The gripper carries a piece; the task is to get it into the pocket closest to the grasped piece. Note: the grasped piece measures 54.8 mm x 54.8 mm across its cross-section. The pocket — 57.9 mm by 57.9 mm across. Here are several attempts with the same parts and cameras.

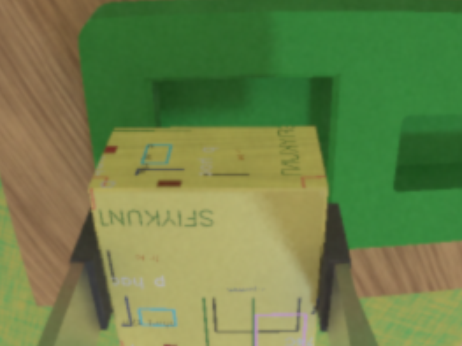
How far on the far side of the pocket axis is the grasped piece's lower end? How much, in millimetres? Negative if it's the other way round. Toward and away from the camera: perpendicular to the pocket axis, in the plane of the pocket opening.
+0.1
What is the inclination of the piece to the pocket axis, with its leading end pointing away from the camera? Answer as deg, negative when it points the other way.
0.0
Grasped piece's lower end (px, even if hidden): (217, 209)
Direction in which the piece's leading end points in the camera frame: [0.00, -0.47, 0.88]

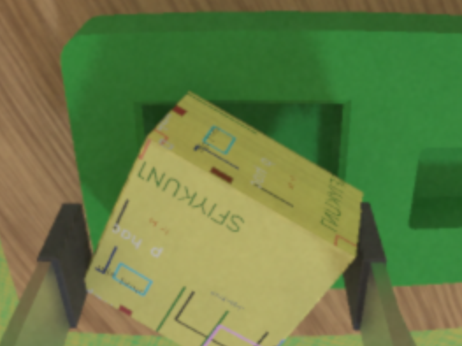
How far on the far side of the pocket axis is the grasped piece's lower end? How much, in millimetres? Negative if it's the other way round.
+1.6
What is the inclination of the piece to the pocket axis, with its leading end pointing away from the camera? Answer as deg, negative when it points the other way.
+2.5
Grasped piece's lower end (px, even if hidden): (233, 212)
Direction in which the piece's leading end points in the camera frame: [0.22, -0.41, 0.88]

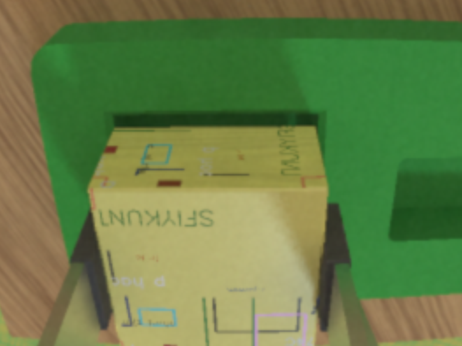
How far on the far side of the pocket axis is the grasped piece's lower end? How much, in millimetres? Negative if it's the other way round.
0.0
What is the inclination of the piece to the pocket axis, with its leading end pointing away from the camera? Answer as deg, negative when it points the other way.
0.0
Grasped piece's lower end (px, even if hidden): (217, 209)
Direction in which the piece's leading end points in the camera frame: [0.00, -0.47, 0.88]

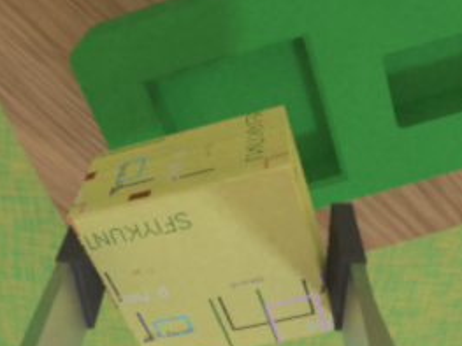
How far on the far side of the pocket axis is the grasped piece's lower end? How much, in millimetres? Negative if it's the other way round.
+1.5
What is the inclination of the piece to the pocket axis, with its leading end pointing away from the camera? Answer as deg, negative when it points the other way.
+0.9
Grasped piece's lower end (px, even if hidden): (216, 209)
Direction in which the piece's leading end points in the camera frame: [0.00, -0.47, 0.88]

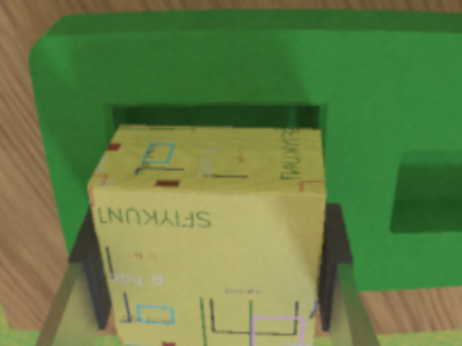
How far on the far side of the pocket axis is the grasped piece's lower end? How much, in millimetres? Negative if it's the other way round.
+2.3
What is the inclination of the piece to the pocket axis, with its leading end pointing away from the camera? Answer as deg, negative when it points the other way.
+0.1
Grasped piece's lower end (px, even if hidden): (221, 209)
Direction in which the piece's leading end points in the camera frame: [0.06, -0.48, 0.87]

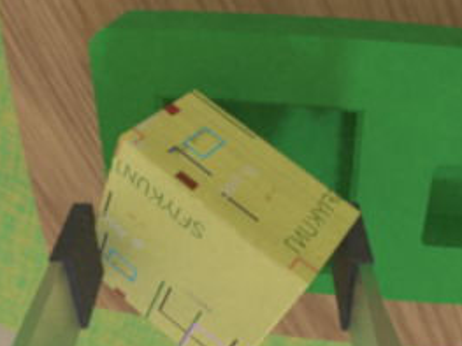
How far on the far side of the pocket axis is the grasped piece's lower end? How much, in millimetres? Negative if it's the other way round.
-0.6
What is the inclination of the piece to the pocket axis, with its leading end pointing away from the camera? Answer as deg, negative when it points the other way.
-6.0
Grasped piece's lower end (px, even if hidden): (240, 212)
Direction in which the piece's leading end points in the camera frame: [0.51, -0.42, 0.75]

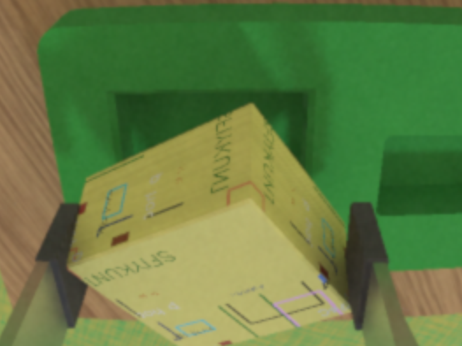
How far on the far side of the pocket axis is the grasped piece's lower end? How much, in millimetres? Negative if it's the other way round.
-2.9
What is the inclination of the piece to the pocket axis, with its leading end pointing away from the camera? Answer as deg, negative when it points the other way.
-15.2
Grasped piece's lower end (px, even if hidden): (219, 200)
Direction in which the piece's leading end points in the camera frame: [0.02, -0.69, 0.72]

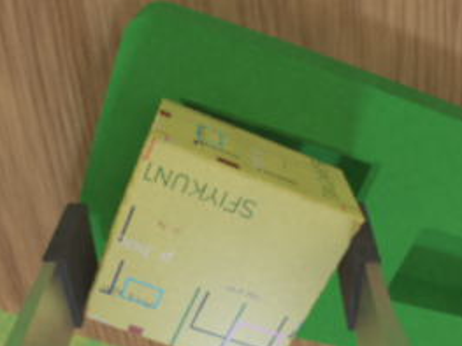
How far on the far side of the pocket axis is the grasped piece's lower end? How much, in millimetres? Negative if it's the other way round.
-3.3
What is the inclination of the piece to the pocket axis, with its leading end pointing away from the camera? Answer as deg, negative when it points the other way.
+3.3
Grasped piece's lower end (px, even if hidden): (216, 214)
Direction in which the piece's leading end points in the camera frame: [-0.05, -0.35, 0.94]
